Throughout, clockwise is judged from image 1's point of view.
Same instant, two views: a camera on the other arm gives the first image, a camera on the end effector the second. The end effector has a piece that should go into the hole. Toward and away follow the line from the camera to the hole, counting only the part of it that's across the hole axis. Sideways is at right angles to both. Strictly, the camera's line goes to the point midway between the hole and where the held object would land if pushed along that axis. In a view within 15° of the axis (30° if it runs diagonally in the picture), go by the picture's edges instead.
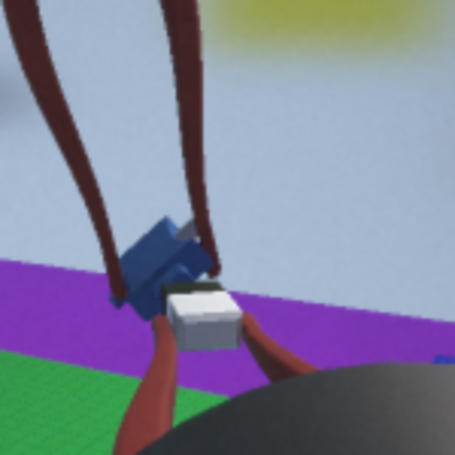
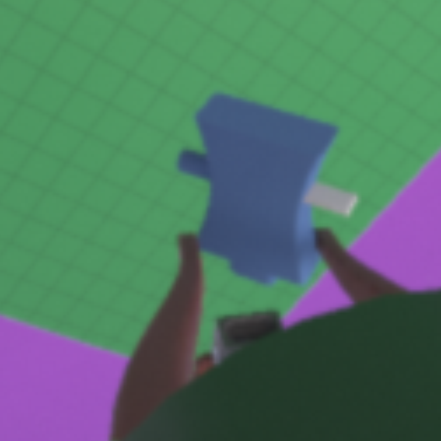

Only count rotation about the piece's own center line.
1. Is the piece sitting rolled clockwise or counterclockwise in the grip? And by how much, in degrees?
counterclockwise, 30.9°
